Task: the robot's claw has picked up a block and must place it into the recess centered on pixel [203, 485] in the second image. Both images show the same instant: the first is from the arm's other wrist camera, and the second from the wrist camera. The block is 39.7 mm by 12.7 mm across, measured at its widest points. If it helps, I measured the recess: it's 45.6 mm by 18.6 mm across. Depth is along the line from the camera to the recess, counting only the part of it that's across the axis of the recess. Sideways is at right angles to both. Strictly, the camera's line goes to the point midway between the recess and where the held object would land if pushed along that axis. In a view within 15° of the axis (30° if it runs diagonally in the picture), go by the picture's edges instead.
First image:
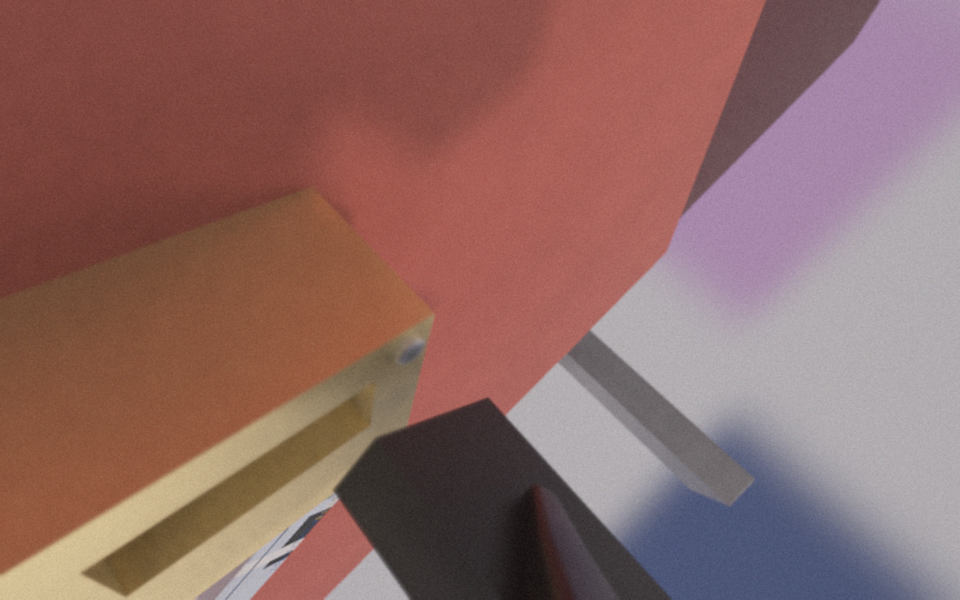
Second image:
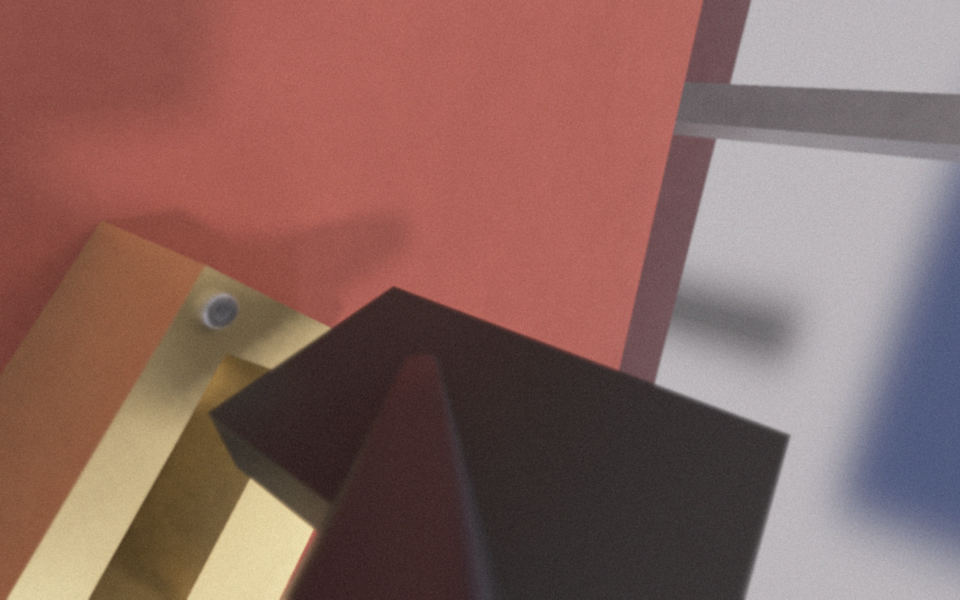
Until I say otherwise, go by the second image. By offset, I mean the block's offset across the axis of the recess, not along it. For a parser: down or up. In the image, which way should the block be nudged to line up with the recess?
down
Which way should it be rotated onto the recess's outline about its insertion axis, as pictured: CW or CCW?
CCW
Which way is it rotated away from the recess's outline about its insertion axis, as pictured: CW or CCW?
CW
